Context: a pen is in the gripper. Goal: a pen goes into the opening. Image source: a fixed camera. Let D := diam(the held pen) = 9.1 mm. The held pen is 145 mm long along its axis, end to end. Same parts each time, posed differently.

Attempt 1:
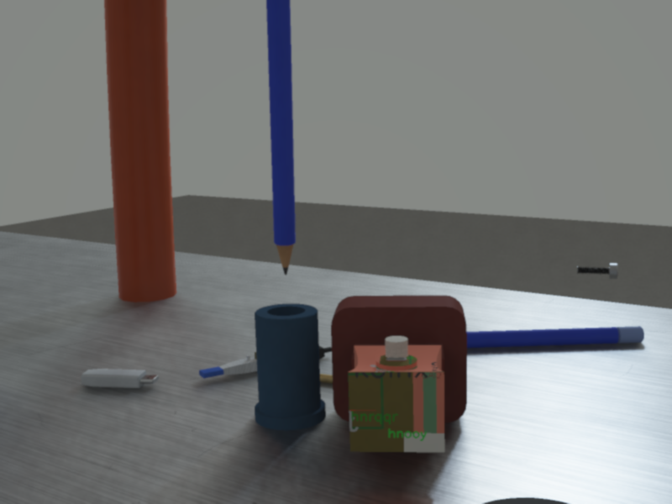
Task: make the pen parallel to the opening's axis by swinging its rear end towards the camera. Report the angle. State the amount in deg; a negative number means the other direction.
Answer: -11
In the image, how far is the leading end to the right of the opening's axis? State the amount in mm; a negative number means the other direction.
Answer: 0.4
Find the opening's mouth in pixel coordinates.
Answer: [286, 311]
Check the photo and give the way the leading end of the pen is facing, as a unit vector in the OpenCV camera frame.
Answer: [0.00, 0.93, 0.38]

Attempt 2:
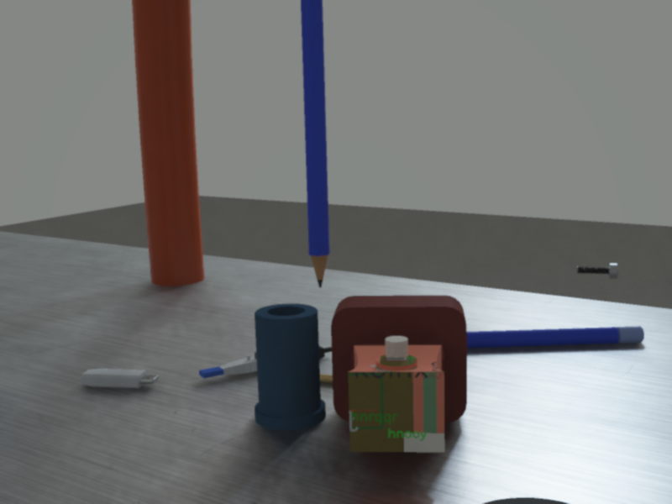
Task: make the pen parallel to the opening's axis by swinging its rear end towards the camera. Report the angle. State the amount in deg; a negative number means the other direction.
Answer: 0
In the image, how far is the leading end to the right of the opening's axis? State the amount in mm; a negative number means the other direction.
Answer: 15.3
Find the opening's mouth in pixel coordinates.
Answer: [286, 311]
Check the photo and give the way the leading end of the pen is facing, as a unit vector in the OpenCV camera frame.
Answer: [0.03, 0.98, 0.19]

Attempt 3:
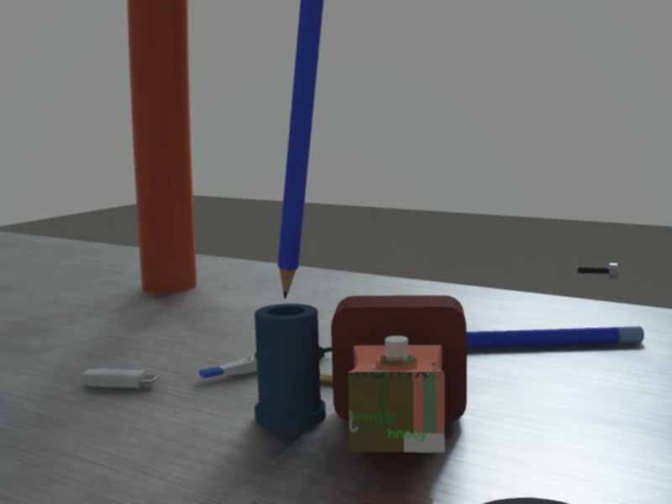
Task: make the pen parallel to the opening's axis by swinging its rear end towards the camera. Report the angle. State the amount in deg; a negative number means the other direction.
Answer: -9
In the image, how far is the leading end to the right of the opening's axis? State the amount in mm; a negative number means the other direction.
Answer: -0.3
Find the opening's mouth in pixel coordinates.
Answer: [286, 311]
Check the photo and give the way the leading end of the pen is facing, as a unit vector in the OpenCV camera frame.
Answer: [-0.10, 0.94, 0.34]

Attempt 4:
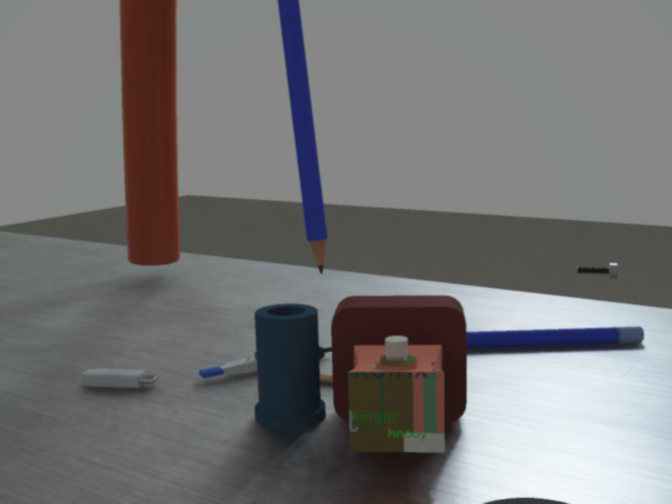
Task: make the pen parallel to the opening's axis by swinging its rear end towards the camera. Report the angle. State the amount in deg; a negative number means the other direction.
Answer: 6
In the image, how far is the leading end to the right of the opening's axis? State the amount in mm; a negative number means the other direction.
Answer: 16.0
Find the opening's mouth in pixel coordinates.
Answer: [286, 311]
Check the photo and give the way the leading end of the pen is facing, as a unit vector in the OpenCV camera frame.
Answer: [0.12, 0.99, 0.08]
